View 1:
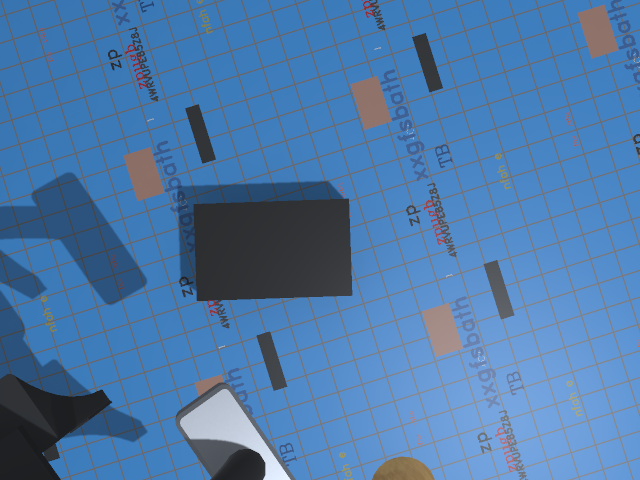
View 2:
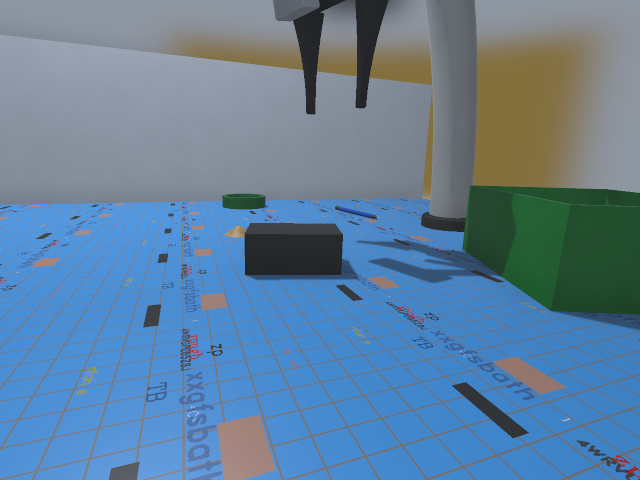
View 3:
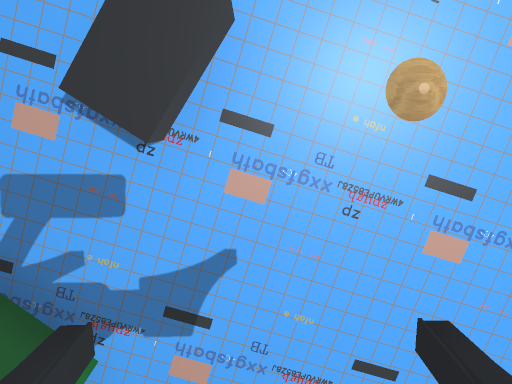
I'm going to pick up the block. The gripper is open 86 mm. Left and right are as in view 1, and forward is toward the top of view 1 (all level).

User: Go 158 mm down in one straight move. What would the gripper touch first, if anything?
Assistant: Nothing
